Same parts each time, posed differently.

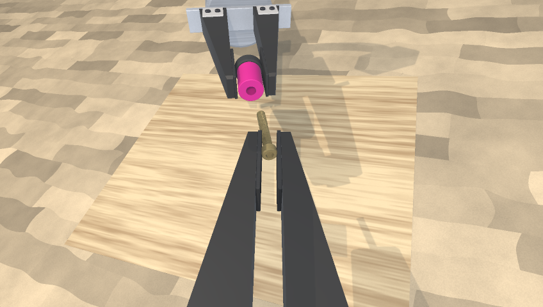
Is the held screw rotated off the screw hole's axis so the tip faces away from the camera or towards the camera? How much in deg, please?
2.1 deg away

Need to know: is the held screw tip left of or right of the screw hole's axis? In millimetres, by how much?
4 mm right

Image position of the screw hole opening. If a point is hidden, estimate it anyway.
[251, 90]

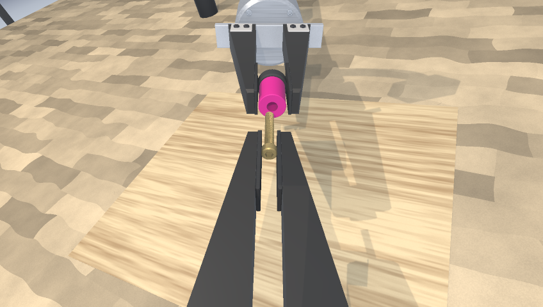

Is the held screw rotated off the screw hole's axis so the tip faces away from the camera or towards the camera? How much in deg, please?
0.0 deg

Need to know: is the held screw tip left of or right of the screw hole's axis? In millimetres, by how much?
2 mm left

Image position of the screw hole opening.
[272, 106]

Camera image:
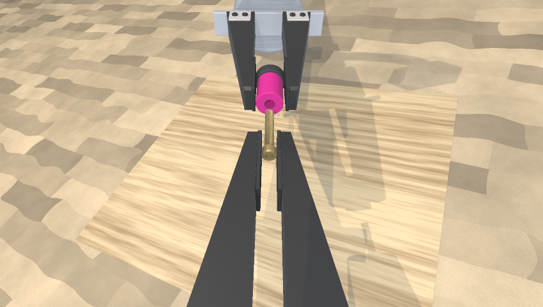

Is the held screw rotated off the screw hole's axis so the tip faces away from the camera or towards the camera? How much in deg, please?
0.0 deg

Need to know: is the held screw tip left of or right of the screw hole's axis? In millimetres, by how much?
0 mm

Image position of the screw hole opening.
[269, 104]

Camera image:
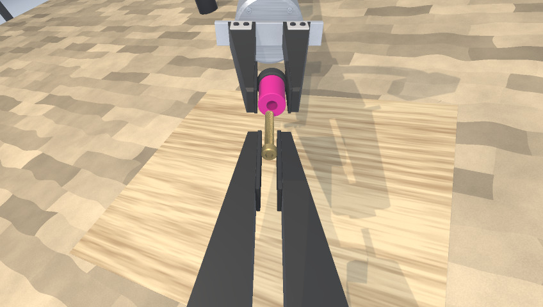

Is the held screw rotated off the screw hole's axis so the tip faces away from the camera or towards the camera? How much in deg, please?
1.5 deg towards

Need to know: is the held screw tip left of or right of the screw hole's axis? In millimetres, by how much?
1 mm left

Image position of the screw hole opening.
[271, 105]

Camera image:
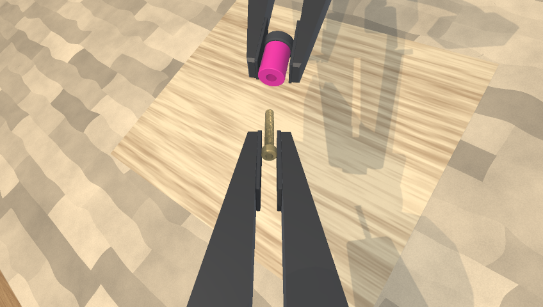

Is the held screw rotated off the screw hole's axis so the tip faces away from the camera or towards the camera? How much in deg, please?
19.5 deg away

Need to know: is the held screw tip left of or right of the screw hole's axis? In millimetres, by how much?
4 mm right

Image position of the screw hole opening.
[271, 77]

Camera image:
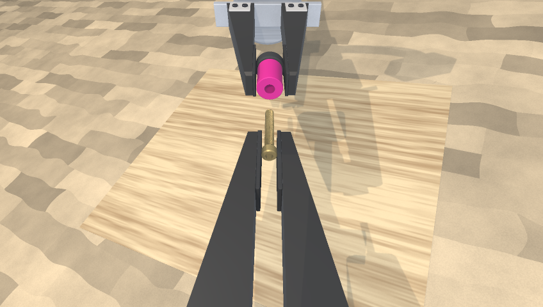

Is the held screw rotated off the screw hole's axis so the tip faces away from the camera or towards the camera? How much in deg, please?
0.0 deg

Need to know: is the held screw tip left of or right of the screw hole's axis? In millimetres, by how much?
0 mm

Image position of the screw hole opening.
[269, 89]

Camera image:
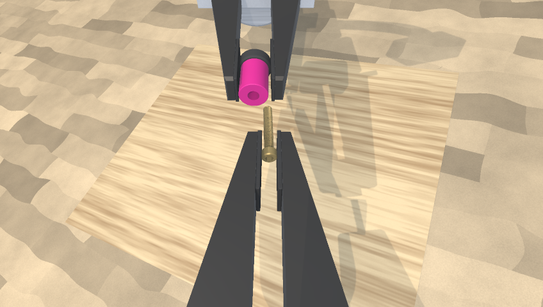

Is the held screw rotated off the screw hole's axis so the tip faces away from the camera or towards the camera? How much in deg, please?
0.0 deg

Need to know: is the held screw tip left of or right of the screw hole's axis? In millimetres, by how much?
8 mm right

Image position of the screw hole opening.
[253, 95]
